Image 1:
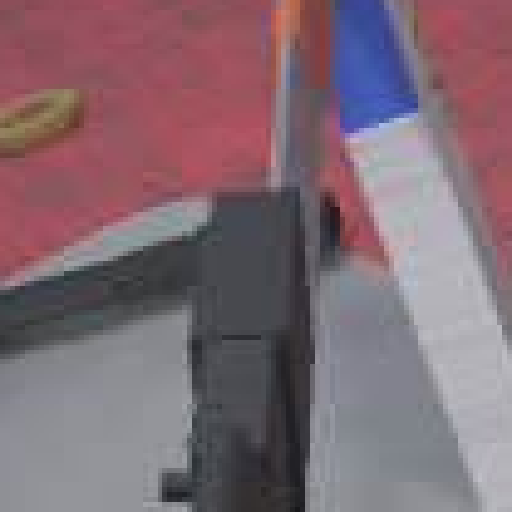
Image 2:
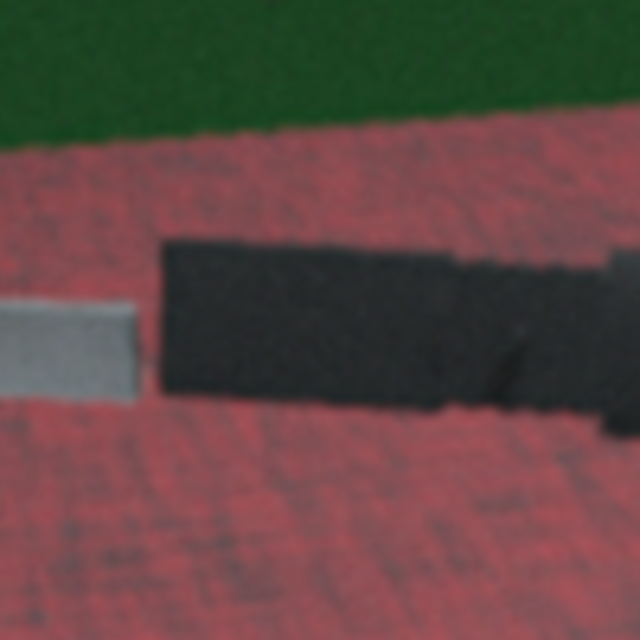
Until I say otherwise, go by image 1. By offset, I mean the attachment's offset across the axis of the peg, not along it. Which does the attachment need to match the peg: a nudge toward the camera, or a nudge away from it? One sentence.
It needs a nudge away from the camera.
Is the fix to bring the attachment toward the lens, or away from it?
Away from the lens, 2.8 mm.
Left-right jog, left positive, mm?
-1.8 mm
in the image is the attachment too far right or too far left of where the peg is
too far left
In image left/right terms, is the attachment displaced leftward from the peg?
Yes
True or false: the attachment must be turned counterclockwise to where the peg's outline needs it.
True
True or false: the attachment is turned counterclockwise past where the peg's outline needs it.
False
